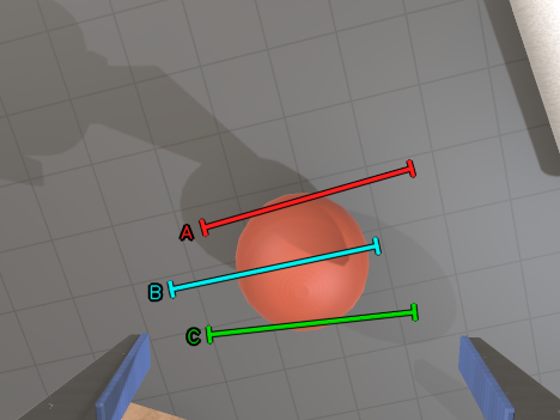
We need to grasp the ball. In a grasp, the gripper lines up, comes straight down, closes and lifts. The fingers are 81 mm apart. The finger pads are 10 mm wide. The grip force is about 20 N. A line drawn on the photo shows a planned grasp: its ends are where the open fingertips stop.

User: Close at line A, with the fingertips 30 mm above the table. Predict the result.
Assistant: A finger catches its edge, and pushes it aside.
